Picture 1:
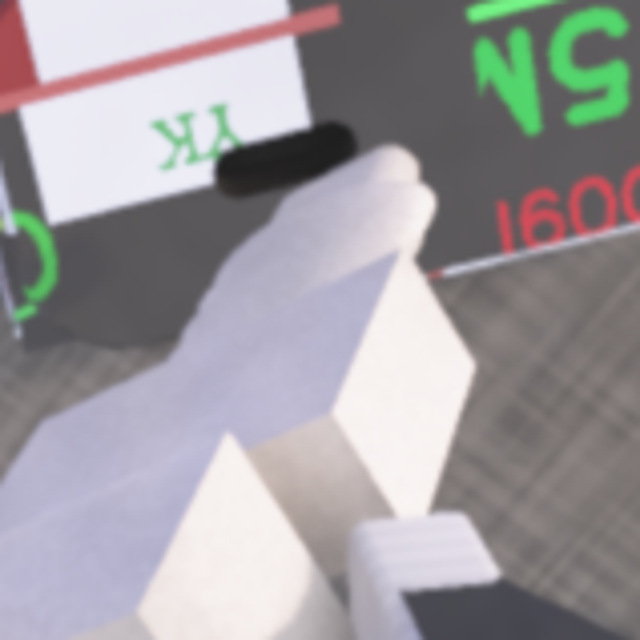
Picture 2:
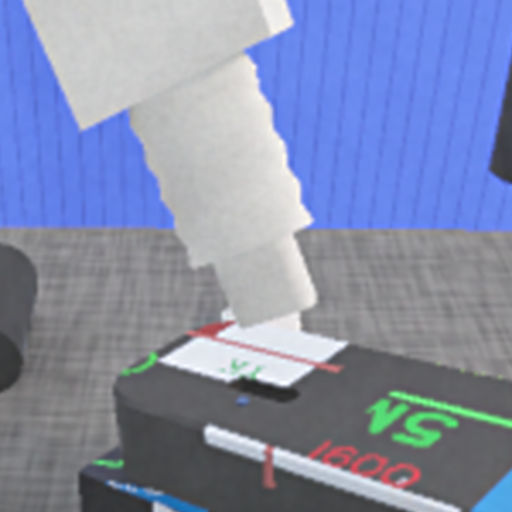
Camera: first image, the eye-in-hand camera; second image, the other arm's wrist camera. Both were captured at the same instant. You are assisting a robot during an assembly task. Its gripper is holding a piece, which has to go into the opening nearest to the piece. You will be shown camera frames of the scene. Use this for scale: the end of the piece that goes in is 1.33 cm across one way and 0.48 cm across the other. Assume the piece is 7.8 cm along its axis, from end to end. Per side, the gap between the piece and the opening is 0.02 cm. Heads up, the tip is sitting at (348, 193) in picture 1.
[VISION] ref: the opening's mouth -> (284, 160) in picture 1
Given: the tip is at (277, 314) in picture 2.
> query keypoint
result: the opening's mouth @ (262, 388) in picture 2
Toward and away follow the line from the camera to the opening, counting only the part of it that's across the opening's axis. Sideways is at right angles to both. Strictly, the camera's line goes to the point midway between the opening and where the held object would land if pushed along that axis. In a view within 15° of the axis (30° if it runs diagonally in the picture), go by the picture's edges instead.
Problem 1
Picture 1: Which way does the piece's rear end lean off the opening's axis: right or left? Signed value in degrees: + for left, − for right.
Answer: 21
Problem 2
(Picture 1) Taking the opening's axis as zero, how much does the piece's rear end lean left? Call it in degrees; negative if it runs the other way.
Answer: 21
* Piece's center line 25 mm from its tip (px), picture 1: (283, 322)
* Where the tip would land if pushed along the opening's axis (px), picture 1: (327, 155)
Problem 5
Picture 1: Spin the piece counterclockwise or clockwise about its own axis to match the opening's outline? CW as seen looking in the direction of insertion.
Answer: Clockwise
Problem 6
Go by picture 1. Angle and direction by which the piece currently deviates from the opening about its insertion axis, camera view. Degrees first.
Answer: 20° counterclockwise
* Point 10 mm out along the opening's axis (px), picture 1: (296, 187)
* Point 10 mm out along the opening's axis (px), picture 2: (260, 332)
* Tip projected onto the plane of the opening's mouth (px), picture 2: (280, 395)
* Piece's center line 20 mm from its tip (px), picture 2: (228, 191)
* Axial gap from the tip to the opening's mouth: 0.014 m
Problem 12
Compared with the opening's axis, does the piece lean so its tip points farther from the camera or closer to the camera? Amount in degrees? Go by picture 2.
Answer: 9° closer
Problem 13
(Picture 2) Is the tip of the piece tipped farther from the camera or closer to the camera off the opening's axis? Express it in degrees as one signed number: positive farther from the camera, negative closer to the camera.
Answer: -9
